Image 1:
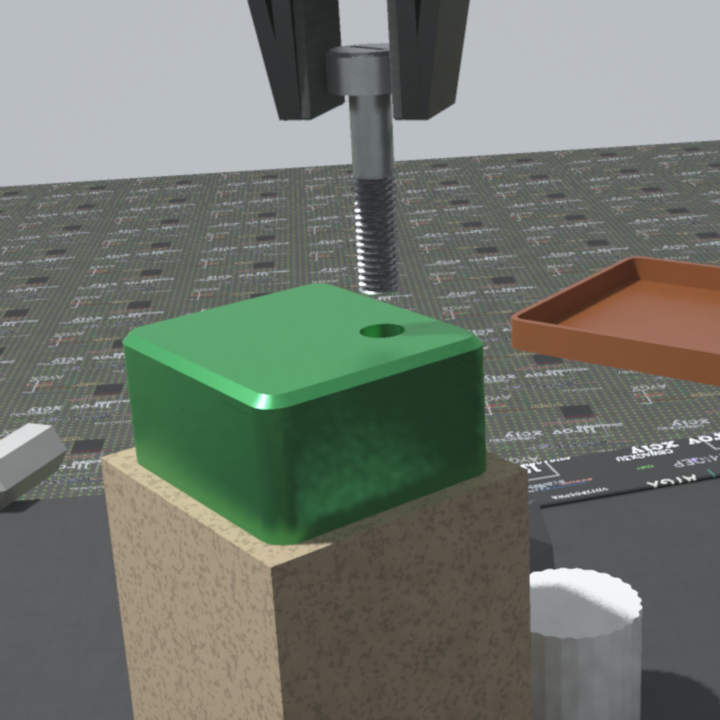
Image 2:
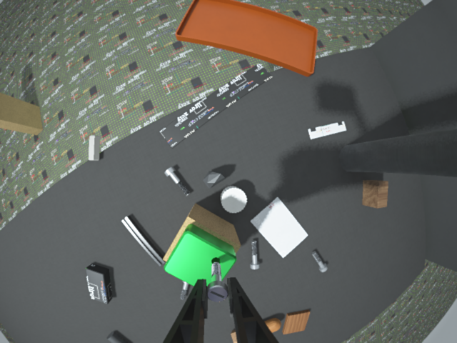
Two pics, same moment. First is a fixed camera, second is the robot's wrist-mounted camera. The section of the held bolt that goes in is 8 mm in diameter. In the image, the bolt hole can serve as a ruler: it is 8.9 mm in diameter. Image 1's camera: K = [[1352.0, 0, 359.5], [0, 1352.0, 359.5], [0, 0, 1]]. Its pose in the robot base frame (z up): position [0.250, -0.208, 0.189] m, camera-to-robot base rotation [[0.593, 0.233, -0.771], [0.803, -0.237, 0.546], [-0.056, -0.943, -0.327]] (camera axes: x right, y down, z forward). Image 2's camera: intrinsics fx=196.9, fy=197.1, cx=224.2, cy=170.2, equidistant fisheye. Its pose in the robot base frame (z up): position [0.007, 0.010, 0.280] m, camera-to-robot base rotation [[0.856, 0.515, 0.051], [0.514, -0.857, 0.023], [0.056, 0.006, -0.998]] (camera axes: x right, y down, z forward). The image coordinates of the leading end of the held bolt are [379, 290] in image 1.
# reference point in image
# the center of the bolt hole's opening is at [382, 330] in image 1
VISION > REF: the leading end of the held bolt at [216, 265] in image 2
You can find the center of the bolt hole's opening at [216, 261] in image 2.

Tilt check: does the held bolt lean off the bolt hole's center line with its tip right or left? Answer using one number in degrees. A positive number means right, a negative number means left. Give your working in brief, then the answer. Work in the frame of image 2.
Tip at [216, 265]
30 mm back along its center line: [216, 283]
If it were straight, that would be at [216, 283]
The difference has a component of 0.1 px right
At about 1.32 px/mm, that's 0.1 / 1.32 = 0.1 mm
Its rear end leans asin(0.1 / 30) = 0° that way
=> 0
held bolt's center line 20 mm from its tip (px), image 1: [374, 185]
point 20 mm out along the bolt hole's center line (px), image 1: [377, 228]
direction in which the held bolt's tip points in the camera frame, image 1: [0.05, 0.94, 0.33]
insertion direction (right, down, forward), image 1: [0.06, 0.94, 0.33]
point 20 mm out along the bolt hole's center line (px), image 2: [216, 271]
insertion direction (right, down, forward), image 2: [-0.06, -0.01, 1.00]
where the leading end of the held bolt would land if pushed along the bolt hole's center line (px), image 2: [216, 261]
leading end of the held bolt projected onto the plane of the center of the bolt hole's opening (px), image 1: [381, 331]
